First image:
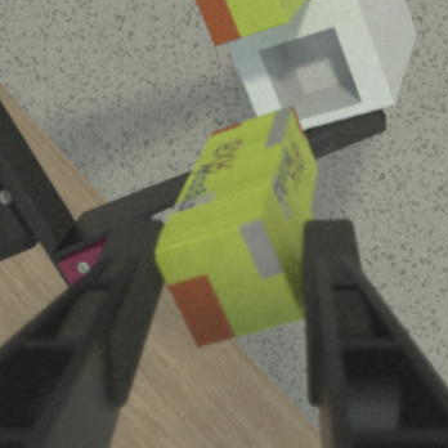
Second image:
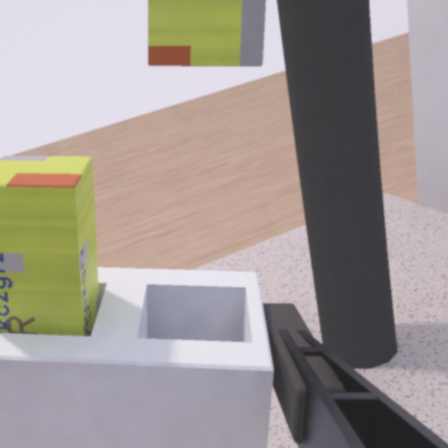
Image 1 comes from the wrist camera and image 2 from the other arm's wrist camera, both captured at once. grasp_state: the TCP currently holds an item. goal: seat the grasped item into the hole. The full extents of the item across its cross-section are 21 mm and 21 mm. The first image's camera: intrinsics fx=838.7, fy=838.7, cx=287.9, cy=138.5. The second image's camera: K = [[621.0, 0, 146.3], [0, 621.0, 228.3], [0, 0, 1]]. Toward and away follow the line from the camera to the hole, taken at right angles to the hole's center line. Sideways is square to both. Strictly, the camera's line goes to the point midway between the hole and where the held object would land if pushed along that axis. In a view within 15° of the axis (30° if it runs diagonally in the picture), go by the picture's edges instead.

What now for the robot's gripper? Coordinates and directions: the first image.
Tilt the item's back end 5 degrees left and 6 degrees away from the camera, pivoting on its tip. Then push it straight in.

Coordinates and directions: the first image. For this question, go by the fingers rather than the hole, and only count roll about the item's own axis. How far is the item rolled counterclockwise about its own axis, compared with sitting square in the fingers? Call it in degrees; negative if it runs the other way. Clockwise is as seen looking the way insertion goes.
21
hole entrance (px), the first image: (310, 76)
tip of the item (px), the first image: (268, 156)
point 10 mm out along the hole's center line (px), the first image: (303, 88)
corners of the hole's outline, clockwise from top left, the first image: (258, 50), (334, 26), (362, 102), (287, 123)
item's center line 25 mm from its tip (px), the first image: (254, 201)
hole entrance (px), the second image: (195, 310)
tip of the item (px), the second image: (204, 66)
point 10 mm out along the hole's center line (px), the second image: (195, 272)
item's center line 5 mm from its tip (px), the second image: (205, 39)
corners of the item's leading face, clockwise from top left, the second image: (147, 66), (155, 65), (253, 65), (262, 66)
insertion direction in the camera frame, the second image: [0.01, 0.92, 0.39]
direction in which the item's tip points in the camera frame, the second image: [0.00, 0.97, 0.26]
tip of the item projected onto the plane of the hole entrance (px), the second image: (198, 309)
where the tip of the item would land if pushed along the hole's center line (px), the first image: (313, 78)
